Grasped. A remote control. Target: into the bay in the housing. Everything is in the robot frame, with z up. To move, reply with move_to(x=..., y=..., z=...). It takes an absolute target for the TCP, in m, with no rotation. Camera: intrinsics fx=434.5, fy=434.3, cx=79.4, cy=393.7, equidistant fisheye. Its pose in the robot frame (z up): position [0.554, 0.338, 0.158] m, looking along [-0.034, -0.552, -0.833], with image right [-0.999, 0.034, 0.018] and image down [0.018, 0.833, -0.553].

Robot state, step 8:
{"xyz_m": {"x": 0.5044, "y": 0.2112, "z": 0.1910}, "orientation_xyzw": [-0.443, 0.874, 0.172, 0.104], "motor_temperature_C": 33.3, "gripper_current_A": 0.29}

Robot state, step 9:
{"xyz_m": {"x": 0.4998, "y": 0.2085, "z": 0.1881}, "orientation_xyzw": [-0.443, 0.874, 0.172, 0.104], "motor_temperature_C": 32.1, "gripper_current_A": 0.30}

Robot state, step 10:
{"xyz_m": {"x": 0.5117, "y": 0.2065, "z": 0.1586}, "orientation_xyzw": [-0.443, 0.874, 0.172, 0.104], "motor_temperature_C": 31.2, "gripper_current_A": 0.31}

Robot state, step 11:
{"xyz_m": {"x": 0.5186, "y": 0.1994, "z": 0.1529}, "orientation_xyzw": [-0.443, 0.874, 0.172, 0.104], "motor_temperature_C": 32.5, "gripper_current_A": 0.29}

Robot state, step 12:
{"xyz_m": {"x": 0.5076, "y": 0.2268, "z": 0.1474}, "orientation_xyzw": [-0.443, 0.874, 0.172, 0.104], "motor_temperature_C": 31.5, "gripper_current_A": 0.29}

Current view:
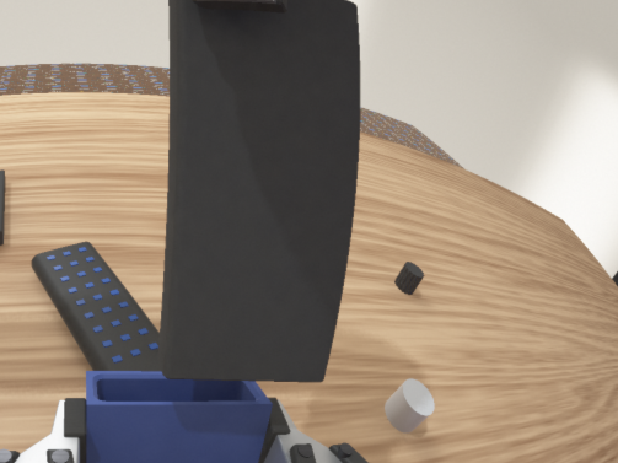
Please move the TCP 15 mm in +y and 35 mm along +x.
move_to(x=0.5426, y=0.2418, z=0.1474)
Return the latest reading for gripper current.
0.29 A
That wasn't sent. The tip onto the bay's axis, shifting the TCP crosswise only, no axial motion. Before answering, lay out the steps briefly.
Now at {"x": 0.5076, "y": 0.2268, "z": 0.1474}
Move by {"x": 0.0150, "y": -0.0107, "z": -0.0059}
x: 0.5076 + 0.0150 = 0.5226
y: 0.2268 - 0.0107 = 0.2161
z: 0.1474 - 0.0059 = 0.1415
Answer: move_to(x=0.5226, y=0.2161, z=0.1415)
